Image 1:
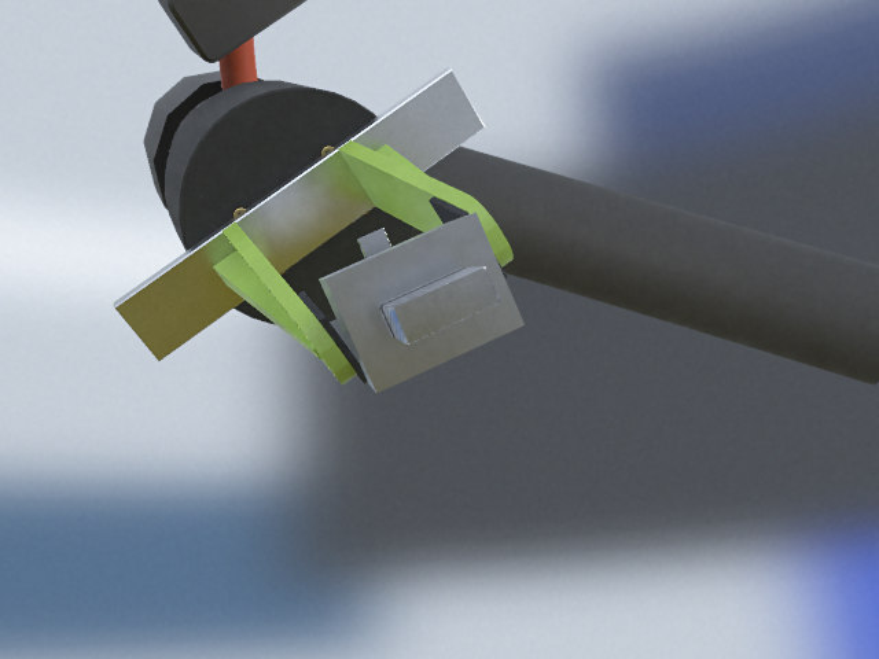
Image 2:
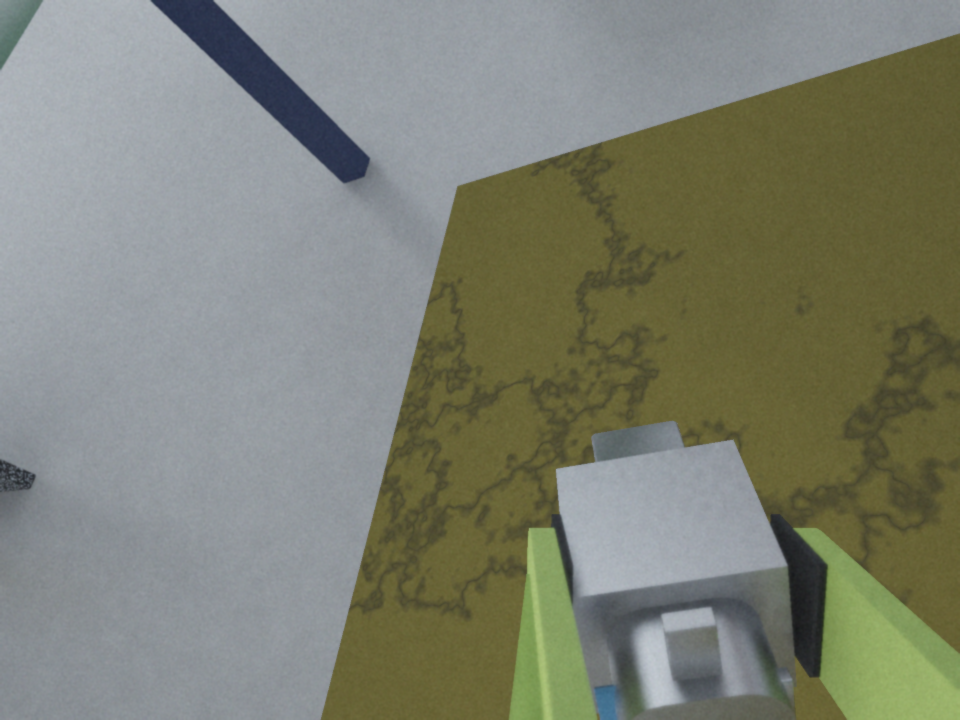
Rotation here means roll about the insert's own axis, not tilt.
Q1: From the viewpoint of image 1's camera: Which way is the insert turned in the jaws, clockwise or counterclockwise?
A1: clockwise
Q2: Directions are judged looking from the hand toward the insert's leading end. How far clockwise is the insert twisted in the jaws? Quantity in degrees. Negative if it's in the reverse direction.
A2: -12
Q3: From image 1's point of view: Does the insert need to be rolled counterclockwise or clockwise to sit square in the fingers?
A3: counterclockwise
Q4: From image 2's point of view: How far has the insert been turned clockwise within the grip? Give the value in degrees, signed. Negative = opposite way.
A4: -12
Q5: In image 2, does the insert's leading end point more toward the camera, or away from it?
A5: away
